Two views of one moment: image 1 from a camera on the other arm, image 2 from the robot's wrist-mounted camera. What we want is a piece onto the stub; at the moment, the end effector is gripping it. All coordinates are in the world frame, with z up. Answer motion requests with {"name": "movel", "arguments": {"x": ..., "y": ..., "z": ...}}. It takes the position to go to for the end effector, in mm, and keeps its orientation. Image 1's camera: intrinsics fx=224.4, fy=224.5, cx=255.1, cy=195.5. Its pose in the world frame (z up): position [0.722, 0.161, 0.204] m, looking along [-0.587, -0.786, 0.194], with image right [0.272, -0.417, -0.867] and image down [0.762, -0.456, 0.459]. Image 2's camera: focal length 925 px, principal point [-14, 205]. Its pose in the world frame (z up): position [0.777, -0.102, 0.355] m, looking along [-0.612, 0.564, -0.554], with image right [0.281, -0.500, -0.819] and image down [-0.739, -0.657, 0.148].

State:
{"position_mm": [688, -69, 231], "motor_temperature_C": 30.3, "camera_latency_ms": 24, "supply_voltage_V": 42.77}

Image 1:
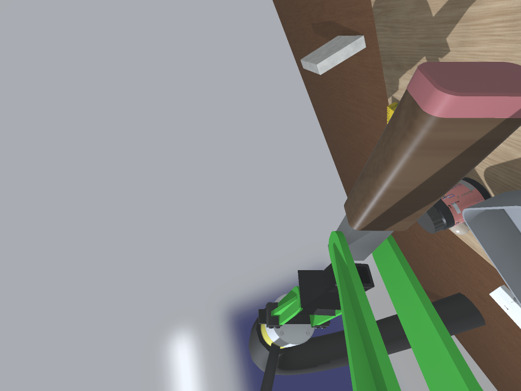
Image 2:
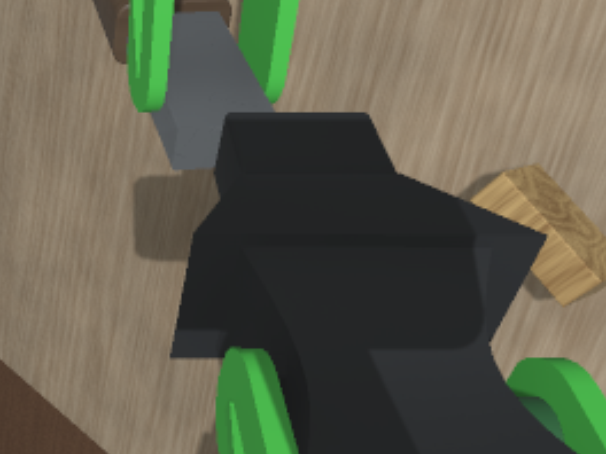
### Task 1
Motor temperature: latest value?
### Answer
30.3 C
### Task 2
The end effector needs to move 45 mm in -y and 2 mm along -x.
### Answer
{"name": "movel", "arguments": {"x": 686, "y": -114, "z": 231}}
